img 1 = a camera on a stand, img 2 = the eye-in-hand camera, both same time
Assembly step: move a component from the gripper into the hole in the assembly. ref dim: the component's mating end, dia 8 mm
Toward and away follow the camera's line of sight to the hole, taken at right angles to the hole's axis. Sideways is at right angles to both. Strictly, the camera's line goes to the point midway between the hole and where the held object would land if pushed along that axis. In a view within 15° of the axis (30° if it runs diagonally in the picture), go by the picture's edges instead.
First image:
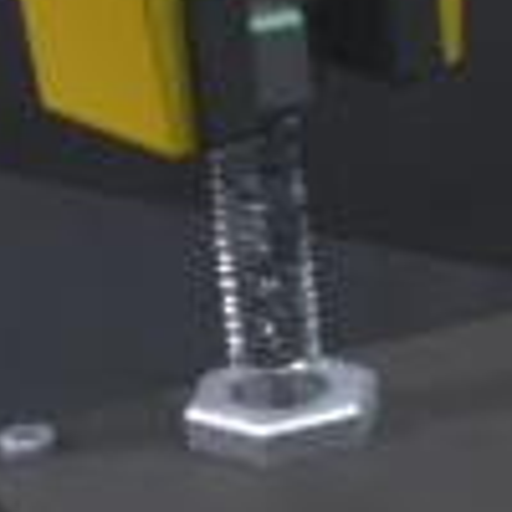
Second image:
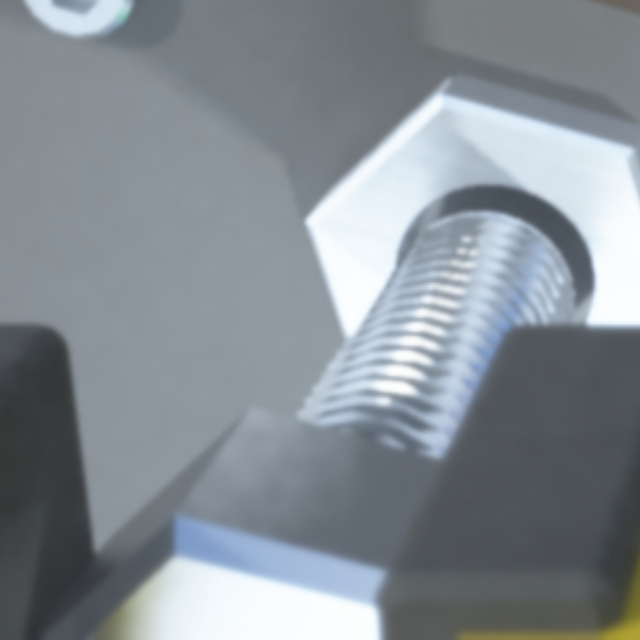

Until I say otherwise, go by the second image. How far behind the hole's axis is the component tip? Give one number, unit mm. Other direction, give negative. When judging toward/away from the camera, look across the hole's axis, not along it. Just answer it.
-1
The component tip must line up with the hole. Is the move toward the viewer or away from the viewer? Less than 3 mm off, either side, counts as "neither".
neither
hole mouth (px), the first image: (280, 389)
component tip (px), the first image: (276, 359)
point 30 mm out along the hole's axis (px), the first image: (246, 66)
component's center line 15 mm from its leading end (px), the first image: (259, 199)
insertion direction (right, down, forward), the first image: [0.06, 0.92, 0.38]
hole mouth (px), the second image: (495, 278)
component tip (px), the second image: (486, 292)
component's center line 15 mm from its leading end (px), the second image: (399, 453)
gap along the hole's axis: 3 mm
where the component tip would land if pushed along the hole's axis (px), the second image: (499, 268)
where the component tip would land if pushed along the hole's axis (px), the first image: (279, 387)
